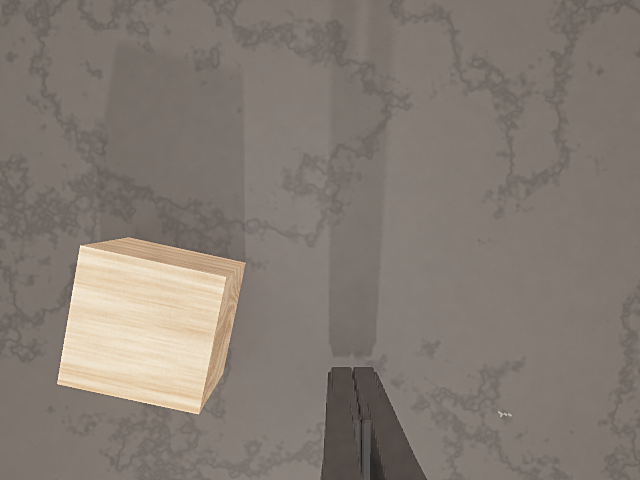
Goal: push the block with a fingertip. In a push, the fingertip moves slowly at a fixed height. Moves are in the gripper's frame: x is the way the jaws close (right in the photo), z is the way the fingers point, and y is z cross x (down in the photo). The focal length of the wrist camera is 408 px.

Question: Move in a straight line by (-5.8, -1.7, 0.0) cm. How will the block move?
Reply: It slides, and turns clockwise by about 10° (seen from above).
